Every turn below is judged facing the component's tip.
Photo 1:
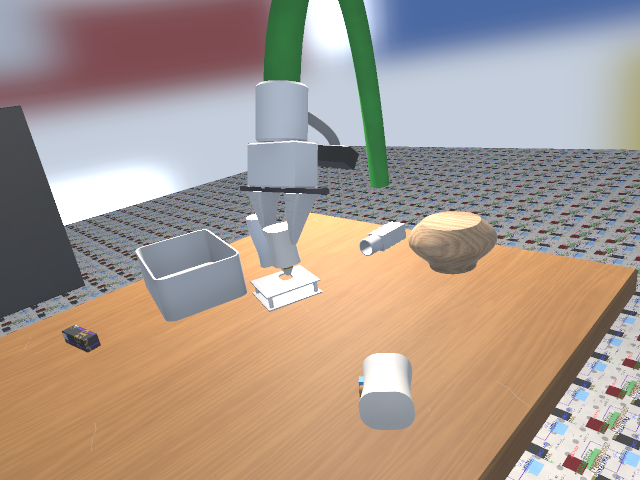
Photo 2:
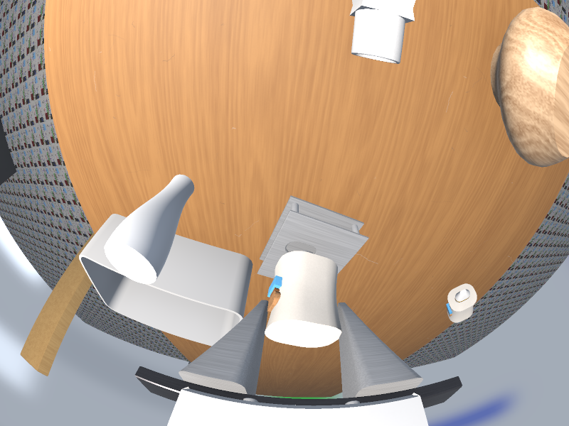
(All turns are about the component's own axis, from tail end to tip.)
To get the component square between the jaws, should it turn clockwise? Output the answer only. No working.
Yes
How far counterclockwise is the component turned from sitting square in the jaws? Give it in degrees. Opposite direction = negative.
20
